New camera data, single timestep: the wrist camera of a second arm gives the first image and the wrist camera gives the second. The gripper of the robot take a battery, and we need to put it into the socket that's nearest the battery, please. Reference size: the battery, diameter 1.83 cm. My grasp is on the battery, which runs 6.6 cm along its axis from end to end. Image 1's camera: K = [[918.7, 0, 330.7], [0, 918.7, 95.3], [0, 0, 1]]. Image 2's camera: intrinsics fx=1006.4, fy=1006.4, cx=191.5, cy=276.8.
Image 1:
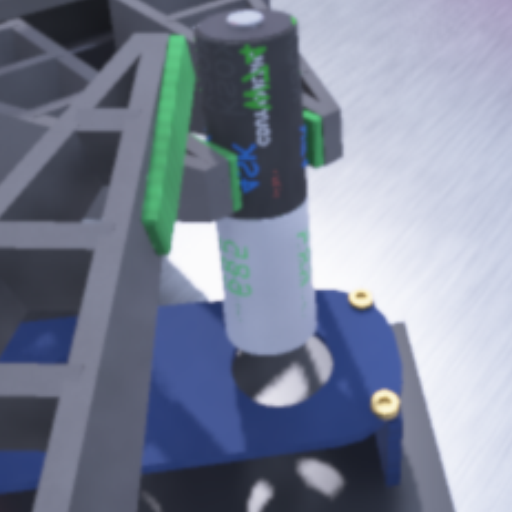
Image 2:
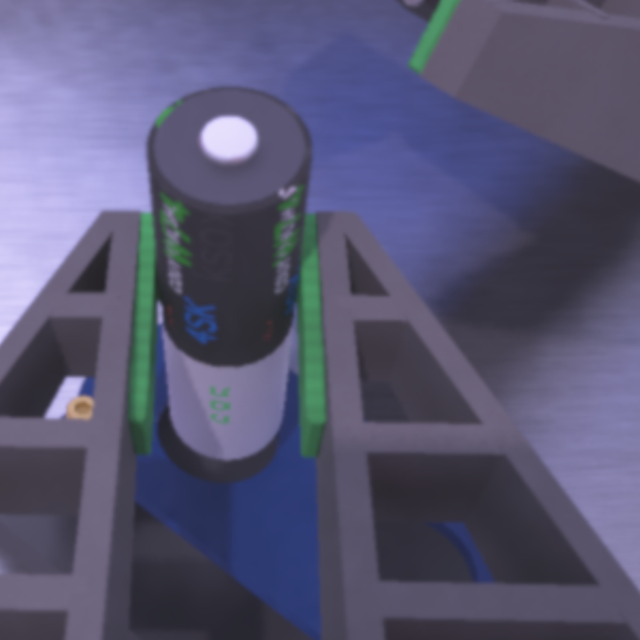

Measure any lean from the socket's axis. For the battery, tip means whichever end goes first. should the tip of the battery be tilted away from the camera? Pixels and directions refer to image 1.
yes
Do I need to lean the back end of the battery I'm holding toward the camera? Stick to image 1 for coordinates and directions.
Yes.
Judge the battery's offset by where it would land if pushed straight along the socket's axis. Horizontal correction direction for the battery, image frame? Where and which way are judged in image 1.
right
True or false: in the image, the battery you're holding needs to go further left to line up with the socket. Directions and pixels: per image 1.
False
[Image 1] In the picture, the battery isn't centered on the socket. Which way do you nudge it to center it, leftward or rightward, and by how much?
Rightward, 1 mm
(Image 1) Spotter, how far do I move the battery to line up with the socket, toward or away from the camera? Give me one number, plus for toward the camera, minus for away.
+2 mm
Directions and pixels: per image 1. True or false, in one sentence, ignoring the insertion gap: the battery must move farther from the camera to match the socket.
False, it must not move farther from the camera.
